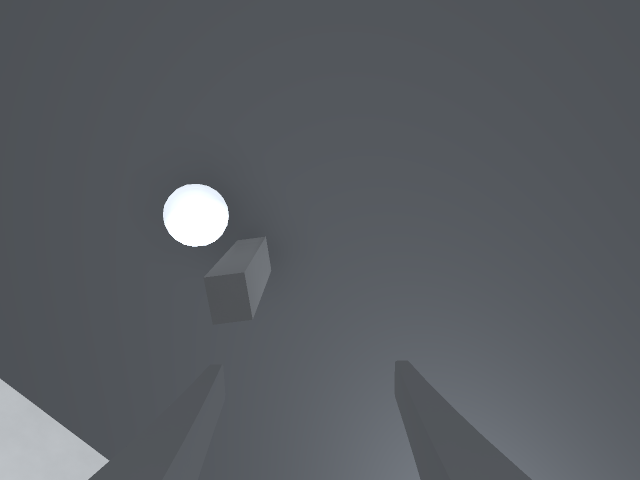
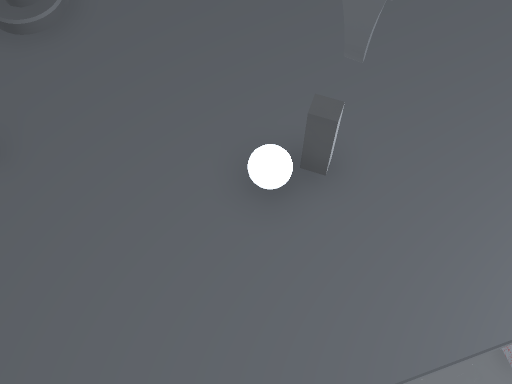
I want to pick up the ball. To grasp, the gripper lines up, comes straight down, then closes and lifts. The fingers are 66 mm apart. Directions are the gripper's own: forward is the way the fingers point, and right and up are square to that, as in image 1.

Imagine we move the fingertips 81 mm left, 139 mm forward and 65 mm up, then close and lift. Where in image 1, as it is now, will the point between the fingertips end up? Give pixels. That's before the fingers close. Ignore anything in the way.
(192, 187)

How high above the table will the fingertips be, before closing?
15 mm

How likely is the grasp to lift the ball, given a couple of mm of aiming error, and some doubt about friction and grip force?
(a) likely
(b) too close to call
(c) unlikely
b
